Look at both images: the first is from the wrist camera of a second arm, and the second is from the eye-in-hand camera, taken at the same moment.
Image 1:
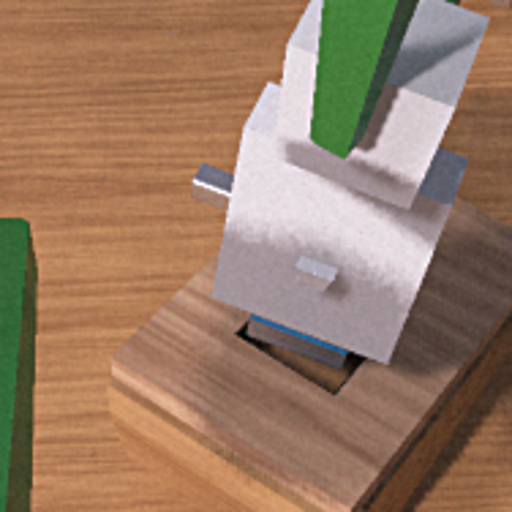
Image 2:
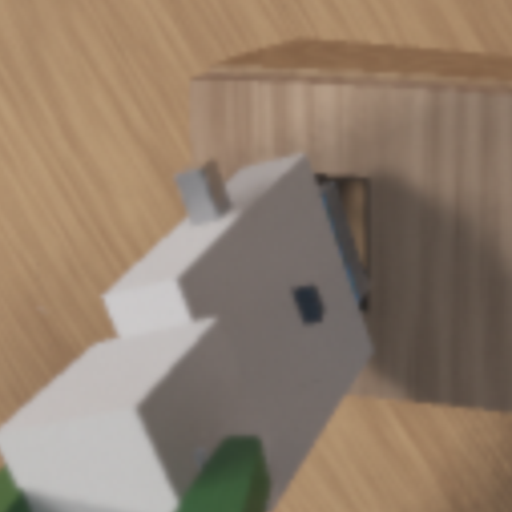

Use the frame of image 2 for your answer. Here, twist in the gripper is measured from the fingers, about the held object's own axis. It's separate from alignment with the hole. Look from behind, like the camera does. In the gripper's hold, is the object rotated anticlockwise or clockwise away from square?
It's rotated anticlockwise by 11 degrees.
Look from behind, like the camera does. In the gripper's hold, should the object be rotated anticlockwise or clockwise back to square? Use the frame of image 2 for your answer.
It should be rotated clockwise by 11 degrees.
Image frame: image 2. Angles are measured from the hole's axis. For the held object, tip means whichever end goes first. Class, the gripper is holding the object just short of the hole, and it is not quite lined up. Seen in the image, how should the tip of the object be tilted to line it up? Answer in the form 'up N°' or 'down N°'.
down 6°
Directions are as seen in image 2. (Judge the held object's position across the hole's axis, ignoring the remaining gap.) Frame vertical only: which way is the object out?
Toward the top
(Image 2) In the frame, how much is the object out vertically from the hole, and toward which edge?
1 mm, toward the top edge
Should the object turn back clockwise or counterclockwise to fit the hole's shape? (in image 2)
clockwise
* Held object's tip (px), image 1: (300, 335)
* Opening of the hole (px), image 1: (304, 342)
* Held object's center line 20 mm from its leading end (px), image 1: (323, 260)
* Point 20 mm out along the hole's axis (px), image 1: (315, 262)
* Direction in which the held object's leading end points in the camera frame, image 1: [-0.22, 0.58, 0.78]
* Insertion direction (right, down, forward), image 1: [-0.14, 0.63, 0.77]
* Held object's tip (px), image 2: (328, 239)
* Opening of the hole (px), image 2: (329, 242)
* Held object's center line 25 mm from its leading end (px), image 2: (258, 320)
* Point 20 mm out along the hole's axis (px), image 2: (274, 291)
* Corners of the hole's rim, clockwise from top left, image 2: (294, 176), (363, 181), (364, 307), (298, 301)
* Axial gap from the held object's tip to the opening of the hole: 0.001 m
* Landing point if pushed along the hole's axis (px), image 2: (330, 236)
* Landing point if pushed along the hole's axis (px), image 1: (300, 339)
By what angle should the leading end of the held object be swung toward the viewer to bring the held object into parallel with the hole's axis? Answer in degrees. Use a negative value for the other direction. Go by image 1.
2
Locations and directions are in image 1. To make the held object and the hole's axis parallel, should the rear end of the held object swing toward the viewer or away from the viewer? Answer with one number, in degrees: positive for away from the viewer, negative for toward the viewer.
2
